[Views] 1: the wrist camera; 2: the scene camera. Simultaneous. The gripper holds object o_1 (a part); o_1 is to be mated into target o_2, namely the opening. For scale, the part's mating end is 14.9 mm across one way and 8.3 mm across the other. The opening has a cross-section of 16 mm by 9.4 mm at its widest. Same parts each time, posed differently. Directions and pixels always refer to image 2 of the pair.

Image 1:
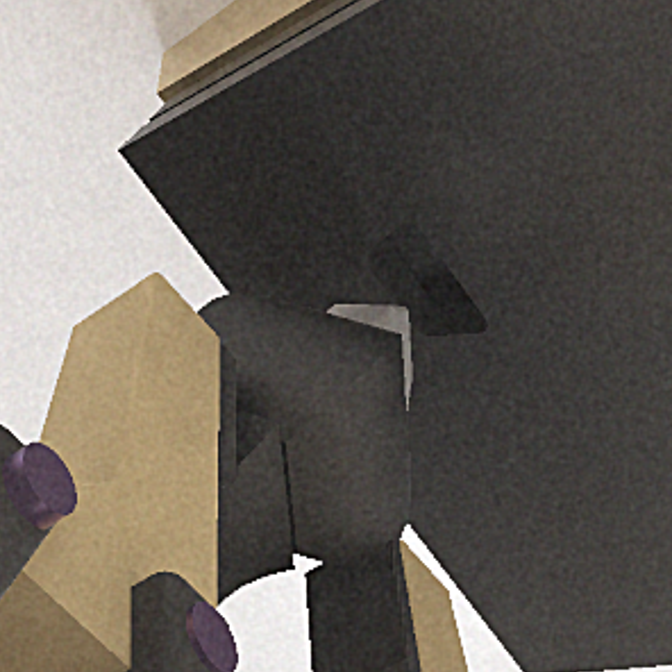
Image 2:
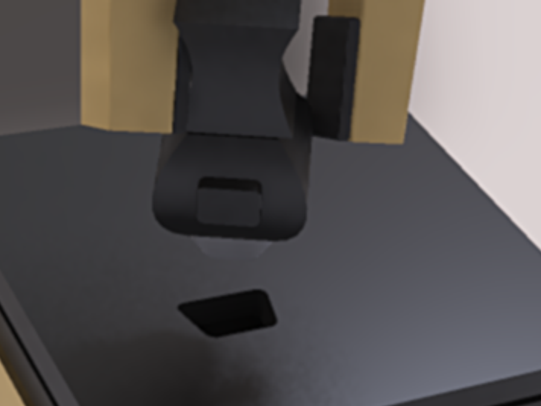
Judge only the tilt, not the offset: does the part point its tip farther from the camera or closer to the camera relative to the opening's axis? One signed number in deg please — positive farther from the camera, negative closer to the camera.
9

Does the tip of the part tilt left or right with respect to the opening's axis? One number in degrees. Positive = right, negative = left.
7

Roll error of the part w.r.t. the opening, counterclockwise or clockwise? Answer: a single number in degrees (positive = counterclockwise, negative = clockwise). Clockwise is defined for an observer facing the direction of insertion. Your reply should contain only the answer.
-30

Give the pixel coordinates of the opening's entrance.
(232, 313)

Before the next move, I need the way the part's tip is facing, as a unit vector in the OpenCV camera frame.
[-0.01, 0.66, 0.75]

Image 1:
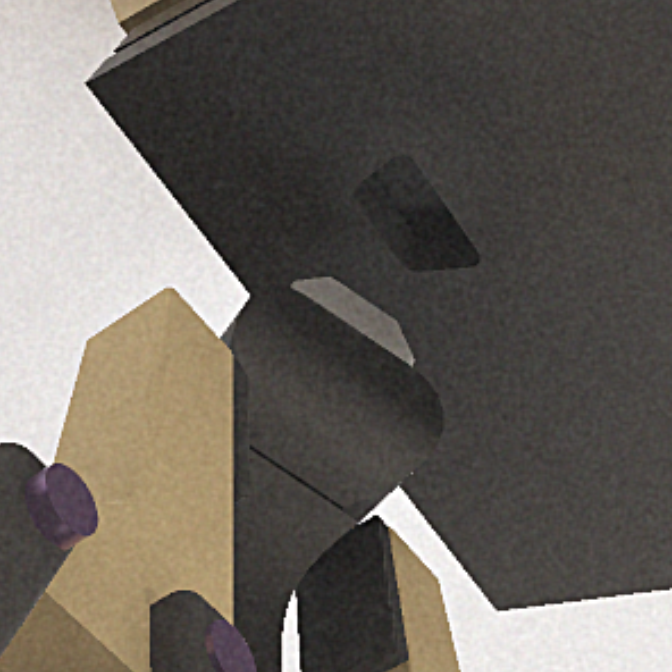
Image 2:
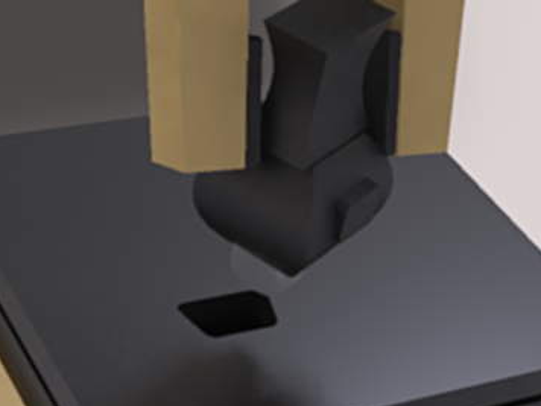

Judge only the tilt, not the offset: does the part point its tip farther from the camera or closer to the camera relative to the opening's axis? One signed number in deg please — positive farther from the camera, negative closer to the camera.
1

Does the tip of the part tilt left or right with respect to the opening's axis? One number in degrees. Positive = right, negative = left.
0

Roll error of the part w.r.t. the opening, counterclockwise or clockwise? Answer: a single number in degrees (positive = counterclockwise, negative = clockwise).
26

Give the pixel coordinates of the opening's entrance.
(232, 313)

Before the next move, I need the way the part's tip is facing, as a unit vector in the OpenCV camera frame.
[-0.14, 0.74, 0.66]

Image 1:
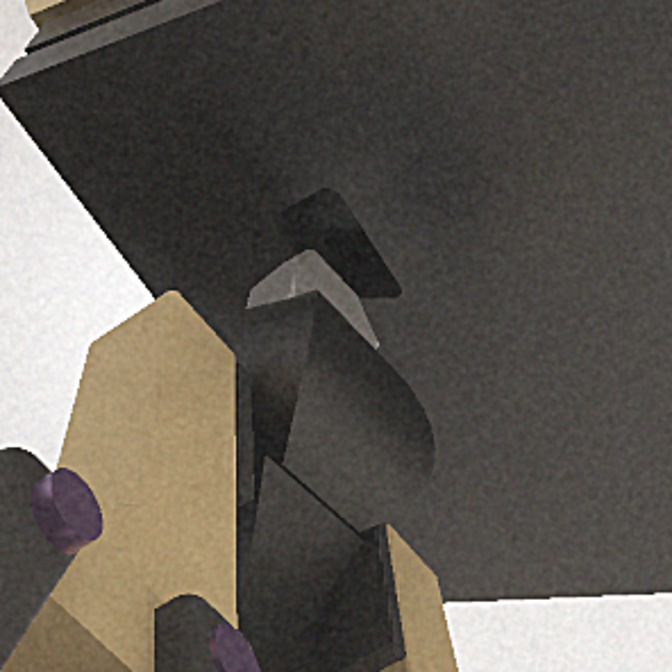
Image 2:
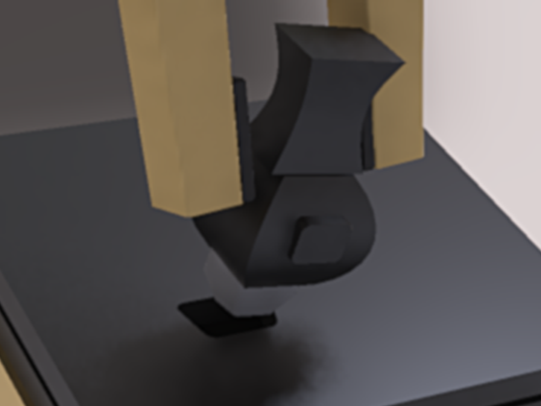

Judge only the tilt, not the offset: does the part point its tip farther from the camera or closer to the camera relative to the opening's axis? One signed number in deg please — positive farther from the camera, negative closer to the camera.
-8

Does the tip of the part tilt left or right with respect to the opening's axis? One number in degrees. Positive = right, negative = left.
-7

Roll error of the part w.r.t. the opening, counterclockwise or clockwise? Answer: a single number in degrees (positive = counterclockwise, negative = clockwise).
2

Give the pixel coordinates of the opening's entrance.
(232, 313)

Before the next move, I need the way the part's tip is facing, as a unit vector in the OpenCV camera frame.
[-0.28, 0.80, 0.54]

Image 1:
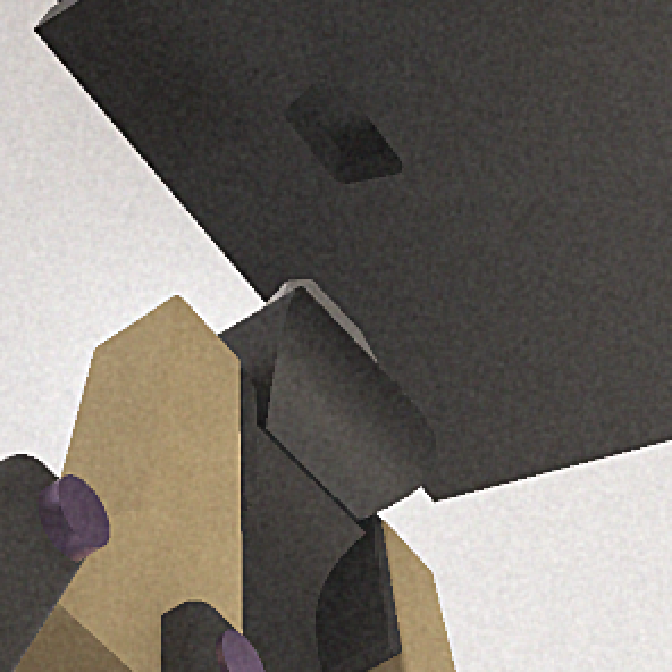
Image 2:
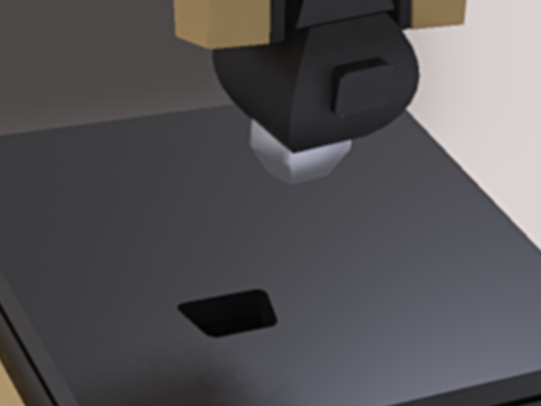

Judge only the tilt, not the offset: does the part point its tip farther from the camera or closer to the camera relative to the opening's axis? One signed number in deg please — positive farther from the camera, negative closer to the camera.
-3

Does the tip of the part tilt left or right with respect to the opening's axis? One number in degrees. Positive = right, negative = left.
4

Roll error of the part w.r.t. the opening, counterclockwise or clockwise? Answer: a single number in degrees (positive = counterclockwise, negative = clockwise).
6

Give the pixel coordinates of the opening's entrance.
(232, 313)

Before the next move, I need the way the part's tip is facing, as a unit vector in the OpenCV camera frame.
[-0.09, 0.79, 0.60]
